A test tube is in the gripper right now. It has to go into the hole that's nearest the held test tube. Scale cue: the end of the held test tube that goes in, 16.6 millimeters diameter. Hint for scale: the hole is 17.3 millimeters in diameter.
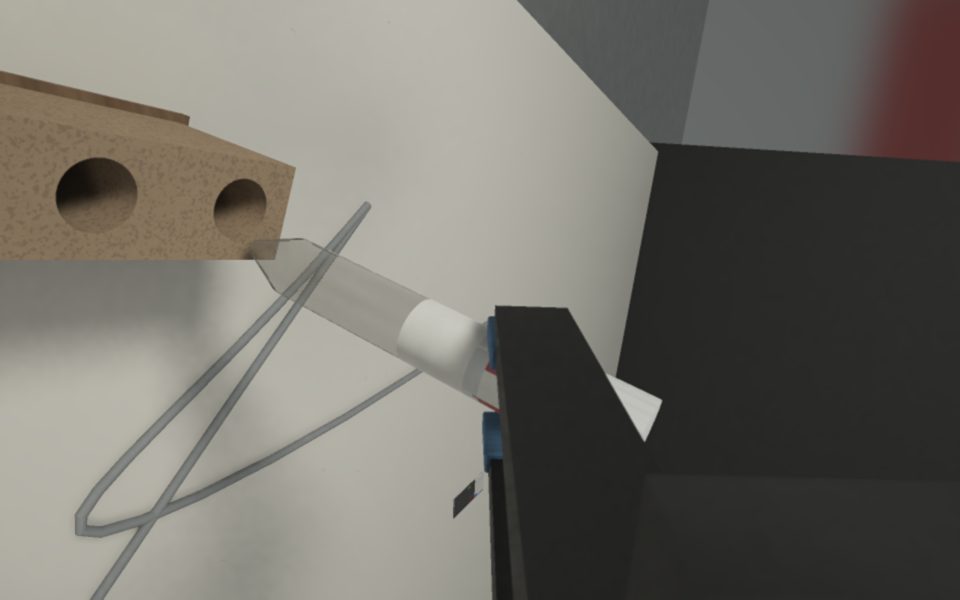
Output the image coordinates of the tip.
[254, 246]
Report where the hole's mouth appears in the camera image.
[241, 209]
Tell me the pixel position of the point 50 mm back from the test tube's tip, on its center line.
[393, 318]
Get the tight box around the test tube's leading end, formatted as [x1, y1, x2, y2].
[248, 239, 260, 253]
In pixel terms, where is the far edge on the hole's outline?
[262, 220]
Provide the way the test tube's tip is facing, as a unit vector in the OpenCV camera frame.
[-0.84, -0.39, 0.37]
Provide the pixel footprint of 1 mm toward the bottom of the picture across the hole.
3.6
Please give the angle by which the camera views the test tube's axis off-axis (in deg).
48°
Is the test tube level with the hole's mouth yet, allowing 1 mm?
no
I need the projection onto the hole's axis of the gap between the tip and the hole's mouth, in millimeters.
4.0 mm
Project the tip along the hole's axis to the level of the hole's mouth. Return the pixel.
[245, 242]
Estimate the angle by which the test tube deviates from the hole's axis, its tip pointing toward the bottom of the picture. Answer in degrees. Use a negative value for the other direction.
-1
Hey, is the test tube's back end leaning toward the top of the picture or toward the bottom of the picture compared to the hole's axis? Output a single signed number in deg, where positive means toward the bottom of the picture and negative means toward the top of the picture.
1
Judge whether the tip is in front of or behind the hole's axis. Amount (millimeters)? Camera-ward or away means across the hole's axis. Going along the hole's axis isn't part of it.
behind, 6.5 mm
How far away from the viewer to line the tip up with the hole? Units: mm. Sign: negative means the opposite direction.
-6.5
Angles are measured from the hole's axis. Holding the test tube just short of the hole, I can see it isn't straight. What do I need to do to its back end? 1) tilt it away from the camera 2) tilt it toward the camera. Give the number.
2
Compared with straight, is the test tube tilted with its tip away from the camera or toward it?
It's tilted with its tip toward the camera.
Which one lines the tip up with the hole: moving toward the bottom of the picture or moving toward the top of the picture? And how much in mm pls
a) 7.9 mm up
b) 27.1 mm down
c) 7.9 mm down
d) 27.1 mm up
a
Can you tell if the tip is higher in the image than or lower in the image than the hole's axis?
lower
